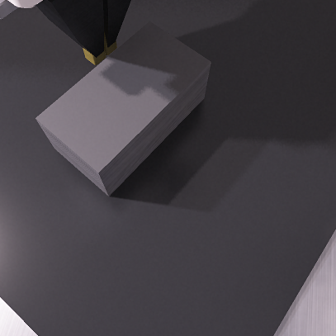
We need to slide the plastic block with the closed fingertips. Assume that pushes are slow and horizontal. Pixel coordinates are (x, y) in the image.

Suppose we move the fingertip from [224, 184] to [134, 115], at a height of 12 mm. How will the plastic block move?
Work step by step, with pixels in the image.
In the image, it goes mostly left.
The center of mass is at [129, 107]. Projected to the push's height, it's at [130, 112].
The push's line passes through the center of mass.
Pushing left, through the center of mass, slides it with almost no turn.
Answer: It slides along with almost no turn.
